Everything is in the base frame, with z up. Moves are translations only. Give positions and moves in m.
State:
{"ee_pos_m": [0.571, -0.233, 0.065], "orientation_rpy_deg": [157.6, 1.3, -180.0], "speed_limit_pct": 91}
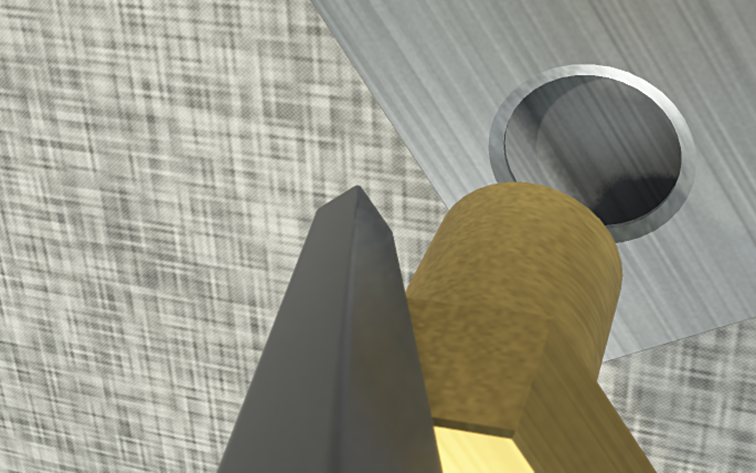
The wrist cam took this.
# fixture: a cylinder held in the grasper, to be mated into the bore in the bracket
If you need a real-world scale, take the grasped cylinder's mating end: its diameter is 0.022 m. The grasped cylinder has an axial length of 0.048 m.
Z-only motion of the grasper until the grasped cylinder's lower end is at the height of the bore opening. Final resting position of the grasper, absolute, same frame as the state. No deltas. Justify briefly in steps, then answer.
Now at [0.571, -0.233, 0.065]
Move by [0.000, 0.000, -0.032]
x: 0.571 + 0.000 = 0.571
y: -0.233 + 0.000 = -0.233
z: 0.065 - 0.032 = 0.033
Answer: [0.571, -0.233, 0.033]
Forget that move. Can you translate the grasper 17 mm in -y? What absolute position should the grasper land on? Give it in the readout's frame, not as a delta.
[0.571, -0.250, 0.065]
